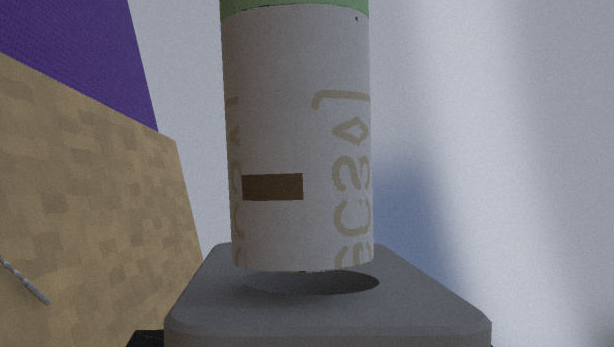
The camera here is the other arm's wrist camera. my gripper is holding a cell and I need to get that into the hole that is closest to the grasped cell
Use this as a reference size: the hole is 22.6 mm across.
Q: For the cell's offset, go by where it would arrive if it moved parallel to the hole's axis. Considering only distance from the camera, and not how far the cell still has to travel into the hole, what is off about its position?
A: It is too close to the camera

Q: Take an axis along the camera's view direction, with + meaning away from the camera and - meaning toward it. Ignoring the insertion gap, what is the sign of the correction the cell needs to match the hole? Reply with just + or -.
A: +

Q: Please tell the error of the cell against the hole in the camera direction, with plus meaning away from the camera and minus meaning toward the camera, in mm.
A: -8.7 mm

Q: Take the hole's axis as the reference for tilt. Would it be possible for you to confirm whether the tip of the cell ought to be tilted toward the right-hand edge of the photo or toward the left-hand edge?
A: It ought to be tilted toward the left-hand edge.

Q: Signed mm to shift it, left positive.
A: -1.3 mm

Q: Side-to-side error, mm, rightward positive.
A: -1.3 mm
